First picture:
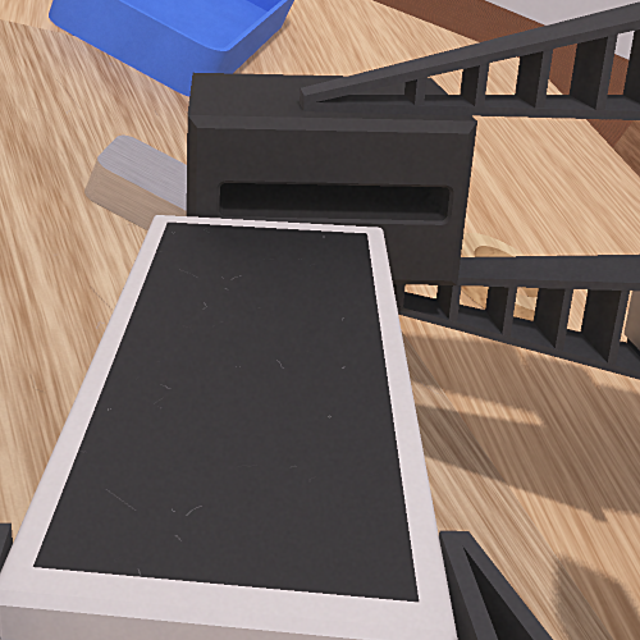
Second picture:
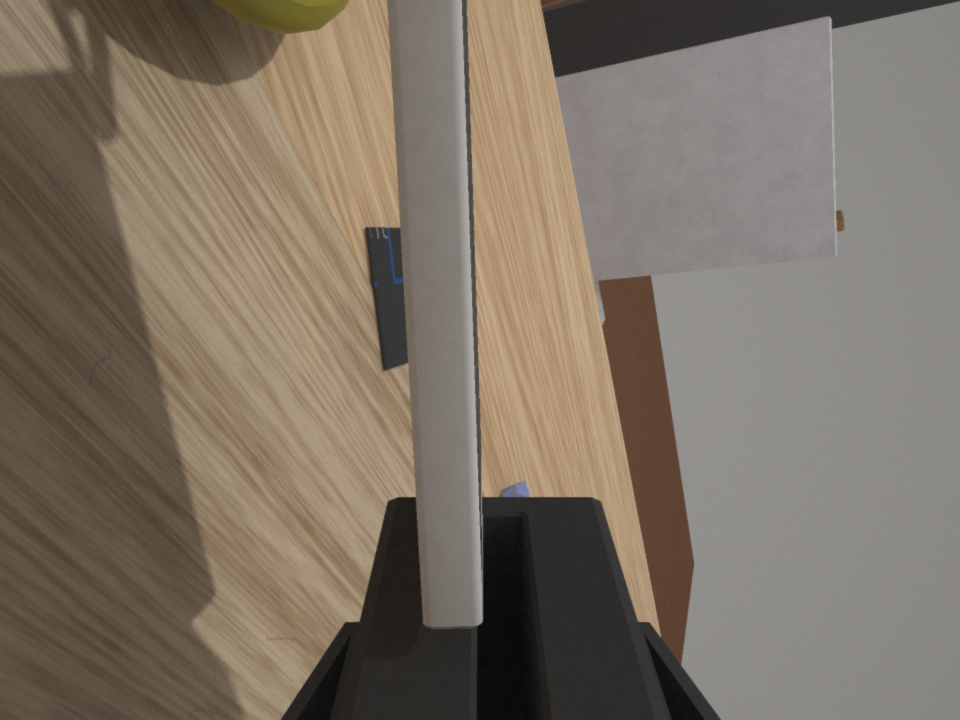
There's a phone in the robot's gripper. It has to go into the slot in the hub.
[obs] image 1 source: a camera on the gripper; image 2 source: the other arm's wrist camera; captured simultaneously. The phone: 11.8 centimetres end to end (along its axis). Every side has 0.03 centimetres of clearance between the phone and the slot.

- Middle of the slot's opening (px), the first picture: (334, 203)
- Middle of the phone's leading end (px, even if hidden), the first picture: (266, 234)
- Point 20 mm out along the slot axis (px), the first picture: (346, 234)
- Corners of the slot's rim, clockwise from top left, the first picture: (220, 183), (451, 188), (447, 222), (219, 217)
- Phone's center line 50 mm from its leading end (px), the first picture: (253, 342)
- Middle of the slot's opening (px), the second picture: (505, 612)
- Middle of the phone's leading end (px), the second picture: (459, 534)
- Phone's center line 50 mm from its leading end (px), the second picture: (446, 232)
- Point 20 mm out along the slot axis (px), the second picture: (507, 493)
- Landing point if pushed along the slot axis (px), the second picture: (459, 548)
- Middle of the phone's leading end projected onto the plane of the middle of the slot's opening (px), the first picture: (266, 230)

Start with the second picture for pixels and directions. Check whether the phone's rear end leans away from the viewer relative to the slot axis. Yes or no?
Yes

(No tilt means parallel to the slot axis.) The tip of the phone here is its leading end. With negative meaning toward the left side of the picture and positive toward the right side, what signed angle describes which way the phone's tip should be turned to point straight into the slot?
-2°

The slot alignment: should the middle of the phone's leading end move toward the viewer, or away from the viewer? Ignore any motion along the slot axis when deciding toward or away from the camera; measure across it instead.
Toward

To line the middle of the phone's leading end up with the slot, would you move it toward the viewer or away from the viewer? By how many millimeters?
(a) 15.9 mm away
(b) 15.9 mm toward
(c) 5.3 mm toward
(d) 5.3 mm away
b

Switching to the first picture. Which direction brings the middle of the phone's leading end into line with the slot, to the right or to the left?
Right

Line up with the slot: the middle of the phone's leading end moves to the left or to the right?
Right
